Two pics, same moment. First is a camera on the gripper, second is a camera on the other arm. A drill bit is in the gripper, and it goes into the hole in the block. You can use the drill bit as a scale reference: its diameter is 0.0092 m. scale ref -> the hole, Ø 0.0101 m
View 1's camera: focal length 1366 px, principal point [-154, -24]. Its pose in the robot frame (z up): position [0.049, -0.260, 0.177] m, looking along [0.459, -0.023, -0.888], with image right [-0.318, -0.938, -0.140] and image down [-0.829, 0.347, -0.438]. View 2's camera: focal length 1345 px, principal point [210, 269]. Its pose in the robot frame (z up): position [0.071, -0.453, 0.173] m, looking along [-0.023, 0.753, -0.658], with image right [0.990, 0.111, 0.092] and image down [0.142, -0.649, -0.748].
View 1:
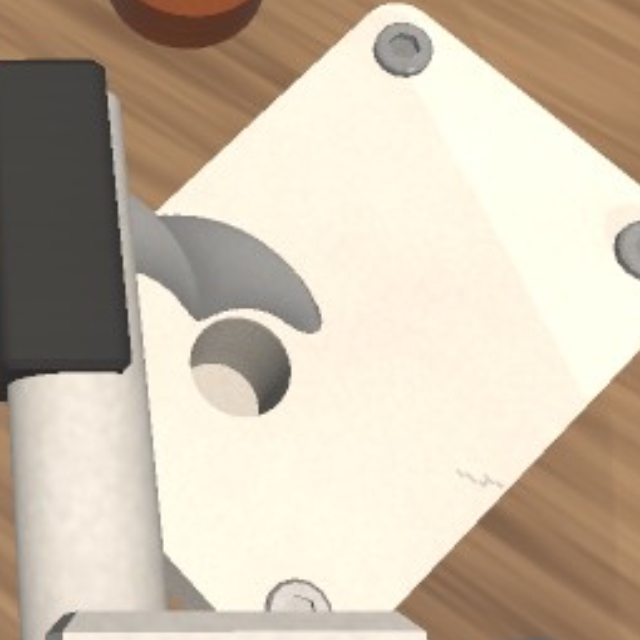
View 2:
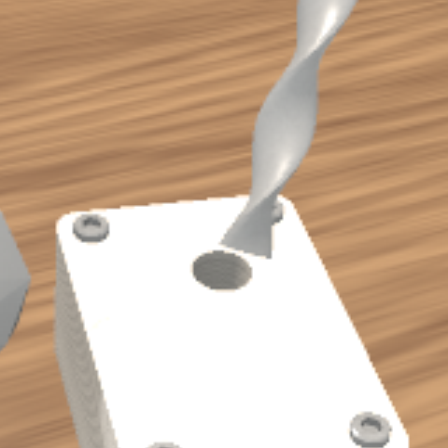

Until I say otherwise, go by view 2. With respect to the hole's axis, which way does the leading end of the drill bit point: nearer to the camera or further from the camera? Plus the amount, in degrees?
nearer, 33°

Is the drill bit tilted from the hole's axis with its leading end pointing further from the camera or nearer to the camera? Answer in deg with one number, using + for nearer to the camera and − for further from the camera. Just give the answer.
+33

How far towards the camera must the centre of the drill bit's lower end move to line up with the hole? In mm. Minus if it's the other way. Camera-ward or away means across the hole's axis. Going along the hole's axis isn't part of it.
-5

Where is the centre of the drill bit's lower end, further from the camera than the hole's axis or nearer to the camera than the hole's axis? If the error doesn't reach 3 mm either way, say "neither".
nearer

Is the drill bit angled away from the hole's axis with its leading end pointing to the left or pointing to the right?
left

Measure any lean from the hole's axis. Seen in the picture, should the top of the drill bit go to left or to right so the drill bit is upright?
left
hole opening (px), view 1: [240, 366]
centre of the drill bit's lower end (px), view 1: [286, 296]
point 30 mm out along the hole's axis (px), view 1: [281, 300]
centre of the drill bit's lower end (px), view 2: [245, 251]
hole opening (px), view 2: [221, 270]
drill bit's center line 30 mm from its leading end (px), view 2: [304, 67]
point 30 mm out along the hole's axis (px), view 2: [241, 121]
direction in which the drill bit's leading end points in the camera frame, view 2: [-0.30, 0.94, 0.14]
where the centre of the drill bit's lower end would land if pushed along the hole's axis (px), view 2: [239, 295]
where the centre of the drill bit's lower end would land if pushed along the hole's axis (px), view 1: [273, 317]
